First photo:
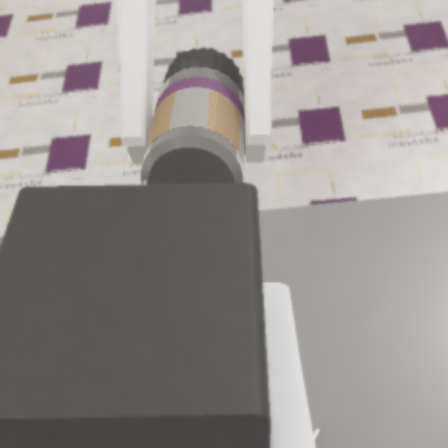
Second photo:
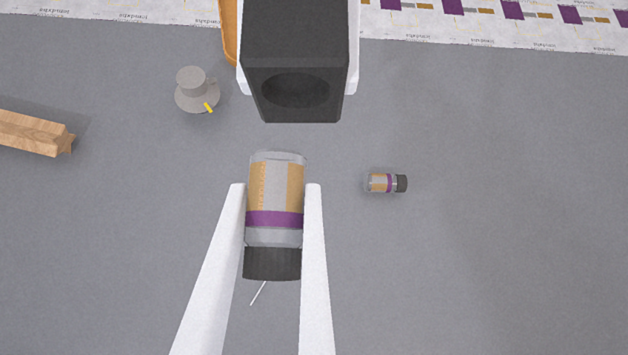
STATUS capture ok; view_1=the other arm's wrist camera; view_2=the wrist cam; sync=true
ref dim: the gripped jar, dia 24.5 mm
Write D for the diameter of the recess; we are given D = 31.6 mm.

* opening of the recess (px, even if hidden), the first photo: (151, 263)
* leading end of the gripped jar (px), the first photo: (191, 185)
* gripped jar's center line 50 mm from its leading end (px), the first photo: (203, 87)
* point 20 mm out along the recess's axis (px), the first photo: (158, 201)
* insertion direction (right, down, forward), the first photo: [0.01, 0.71, -0.71]
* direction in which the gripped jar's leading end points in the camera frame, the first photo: [-0.02, 0.67, -0.75]
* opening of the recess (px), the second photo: (296, 92)
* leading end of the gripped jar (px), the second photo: (279, 154)
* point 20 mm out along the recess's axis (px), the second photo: (295, 133)
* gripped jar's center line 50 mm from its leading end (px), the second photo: (271, 274)
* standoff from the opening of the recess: 28.8 mm
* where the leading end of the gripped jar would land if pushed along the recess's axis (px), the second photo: (281, 94)
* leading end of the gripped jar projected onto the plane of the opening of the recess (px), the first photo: (186, 270)
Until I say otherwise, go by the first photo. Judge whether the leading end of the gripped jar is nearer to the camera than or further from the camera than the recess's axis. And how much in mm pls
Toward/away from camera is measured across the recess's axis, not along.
further, 1.4 mm
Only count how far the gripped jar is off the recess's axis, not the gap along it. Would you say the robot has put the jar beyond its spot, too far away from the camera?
Yes
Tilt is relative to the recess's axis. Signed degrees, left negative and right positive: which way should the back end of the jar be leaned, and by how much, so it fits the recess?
-2.5°
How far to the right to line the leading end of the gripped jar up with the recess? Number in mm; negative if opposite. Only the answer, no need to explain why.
-7.2
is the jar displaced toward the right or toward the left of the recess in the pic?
toward the right
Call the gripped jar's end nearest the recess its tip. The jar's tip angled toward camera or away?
toward
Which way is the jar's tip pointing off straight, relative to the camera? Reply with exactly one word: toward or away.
toward
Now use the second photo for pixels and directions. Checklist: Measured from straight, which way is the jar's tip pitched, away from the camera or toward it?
The tip is pitched 3.5° toward the camera.
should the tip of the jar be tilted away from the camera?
yes
